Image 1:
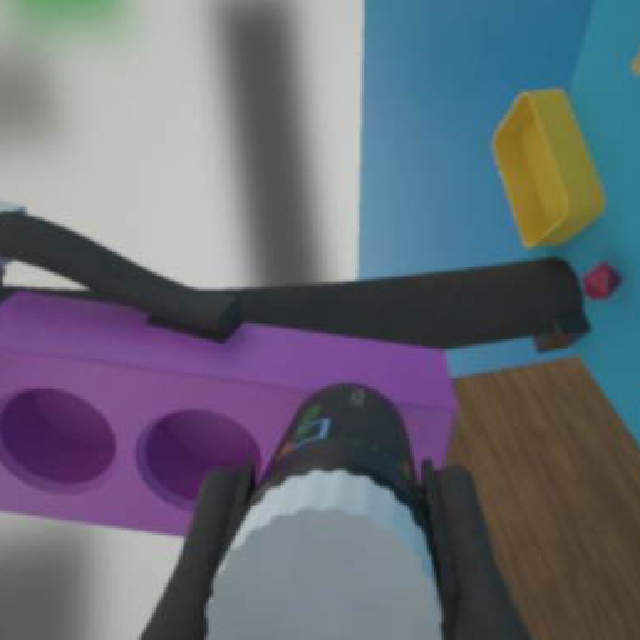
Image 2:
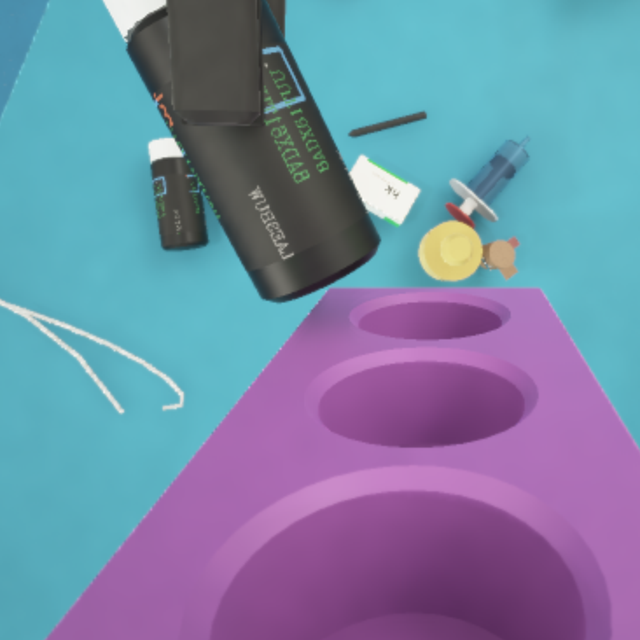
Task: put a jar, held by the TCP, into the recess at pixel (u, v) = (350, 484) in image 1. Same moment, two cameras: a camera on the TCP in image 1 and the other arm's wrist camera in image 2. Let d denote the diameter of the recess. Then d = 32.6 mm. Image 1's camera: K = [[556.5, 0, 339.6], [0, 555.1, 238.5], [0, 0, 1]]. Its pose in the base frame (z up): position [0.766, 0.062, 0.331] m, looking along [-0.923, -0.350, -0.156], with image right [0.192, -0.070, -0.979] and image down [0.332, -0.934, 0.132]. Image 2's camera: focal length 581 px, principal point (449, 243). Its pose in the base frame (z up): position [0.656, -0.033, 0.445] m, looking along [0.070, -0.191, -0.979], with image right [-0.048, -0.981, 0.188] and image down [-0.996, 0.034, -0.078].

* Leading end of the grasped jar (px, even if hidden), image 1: (348, 440)
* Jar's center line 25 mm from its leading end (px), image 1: (343, 479)
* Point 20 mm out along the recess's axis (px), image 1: (346, 549)
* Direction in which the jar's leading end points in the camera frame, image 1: [0.06, 0.06, 1.00]
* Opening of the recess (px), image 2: (430, 312)
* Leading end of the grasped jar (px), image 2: (325, 274)
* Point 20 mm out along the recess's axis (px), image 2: (429, 225)
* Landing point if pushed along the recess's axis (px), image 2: (327, 316)
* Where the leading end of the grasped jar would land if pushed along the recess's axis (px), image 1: (350, 414)
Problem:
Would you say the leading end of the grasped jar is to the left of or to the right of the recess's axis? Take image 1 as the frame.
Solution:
Left
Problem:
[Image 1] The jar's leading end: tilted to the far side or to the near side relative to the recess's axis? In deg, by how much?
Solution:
24° to the far side
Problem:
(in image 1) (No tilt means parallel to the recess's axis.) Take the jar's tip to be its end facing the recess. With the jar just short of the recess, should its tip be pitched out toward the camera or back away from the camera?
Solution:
Out toward the camera
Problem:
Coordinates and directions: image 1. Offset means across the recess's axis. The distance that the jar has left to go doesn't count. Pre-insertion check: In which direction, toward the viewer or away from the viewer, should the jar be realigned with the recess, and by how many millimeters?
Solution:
Away from the viewer, 23 mm
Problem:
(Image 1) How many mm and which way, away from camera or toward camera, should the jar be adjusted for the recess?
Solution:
23 mm away from the camera.
